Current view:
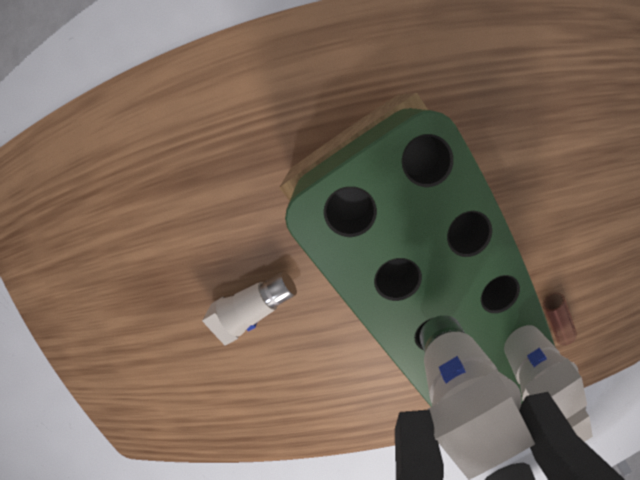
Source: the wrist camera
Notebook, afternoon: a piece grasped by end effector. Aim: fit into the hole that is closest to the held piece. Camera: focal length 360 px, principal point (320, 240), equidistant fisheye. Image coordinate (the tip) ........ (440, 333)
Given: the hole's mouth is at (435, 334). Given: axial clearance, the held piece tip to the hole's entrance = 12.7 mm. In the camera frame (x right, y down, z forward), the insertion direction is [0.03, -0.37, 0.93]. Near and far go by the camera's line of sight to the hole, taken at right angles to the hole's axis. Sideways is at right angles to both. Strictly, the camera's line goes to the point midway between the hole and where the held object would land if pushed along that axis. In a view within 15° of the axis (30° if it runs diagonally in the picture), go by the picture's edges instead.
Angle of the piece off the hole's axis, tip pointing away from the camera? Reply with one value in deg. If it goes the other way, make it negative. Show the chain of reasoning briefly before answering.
Tip at (440, 333)
50 mm back along its center line: (474, 409)
If it were straight, that would be at (475, 422)
The difference has a component of 12.0 px towards the camera
At about 1.73 px/mm, that's 12.0 / 1.73 = 6.9 mm
Its tail end leans asin(6.9 / 50) = 8° that way, so its tip points away from the camera
=> 8
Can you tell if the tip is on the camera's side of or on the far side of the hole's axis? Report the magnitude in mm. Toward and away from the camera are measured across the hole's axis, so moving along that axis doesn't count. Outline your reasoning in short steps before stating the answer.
Tip at (440, 333), hole at (435, 334)
Gap along the axis ≈ 12.7 mm
Pushed straight in, it lands at (433, 317)
Its miss has a component of 16.9 px towards the camera
Scale that way ≈ 1.65 px/mm
Offset = 16.9 / 1.65 = 10.2 mm
=> 10.2 mm to the camera's side
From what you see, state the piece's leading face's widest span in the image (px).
41
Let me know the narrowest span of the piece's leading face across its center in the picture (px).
33
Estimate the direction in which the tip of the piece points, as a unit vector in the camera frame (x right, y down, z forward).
[0.07, -0.25, 0.97]
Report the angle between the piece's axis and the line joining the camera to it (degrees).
33
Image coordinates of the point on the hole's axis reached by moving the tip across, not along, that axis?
(442, 351)
